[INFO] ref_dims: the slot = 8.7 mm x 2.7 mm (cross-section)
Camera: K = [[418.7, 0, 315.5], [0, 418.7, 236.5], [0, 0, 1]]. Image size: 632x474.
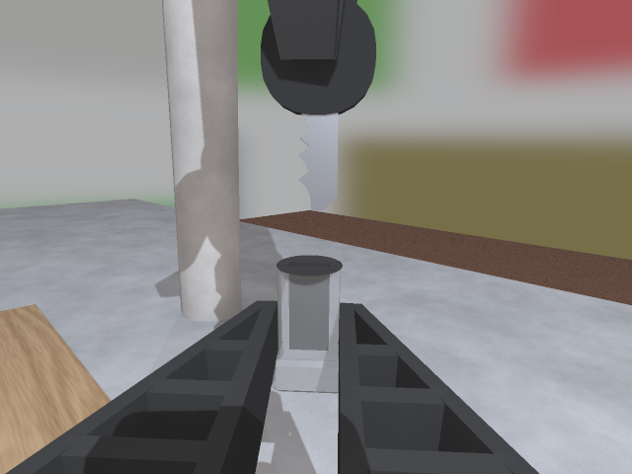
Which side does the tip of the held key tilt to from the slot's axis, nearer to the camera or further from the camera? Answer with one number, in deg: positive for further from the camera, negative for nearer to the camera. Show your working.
If it were straight, the held key would be seen about 79° from end-on
It's seen about 87° from end-on
Its rear end leans 87 - 79 = 8° further from the camera, so its tip points nearer to the camera
So: -8
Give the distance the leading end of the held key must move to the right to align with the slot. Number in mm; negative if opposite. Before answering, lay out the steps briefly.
Tip at (317, 210), slot at (309, 264)
Gap along the axis ≈ 11.7 mm
Pushed straight in, it lands at (317, 262)
Its miss has a component of 7.4 px to the right
Scale that way ≈ 4.59 px/mm
Offset = 7.4 / 4.59 = 1.6 mm
So: -1.6
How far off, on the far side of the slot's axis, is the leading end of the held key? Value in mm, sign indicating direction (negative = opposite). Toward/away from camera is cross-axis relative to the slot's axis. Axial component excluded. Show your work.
Tip at (317, 210), slot at (309, 264)
Gap along the axis ≈ 11.7 mm
Pushed straight in, it lands at (317, 262)
Its miss has a component of 2.1 px further from the camera
Scale that way ≈ 1.44 px/mm
Offset = 2.1 / 1.44 = 1.5 mm
So: 1.5
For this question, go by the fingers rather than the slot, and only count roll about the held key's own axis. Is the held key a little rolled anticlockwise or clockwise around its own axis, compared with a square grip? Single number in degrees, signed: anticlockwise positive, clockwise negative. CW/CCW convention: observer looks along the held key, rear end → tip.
9
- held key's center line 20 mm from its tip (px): (318, 113)
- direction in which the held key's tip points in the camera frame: [-0.01, 0.99, 0.12]
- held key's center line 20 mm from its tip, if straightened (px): (318, 112)
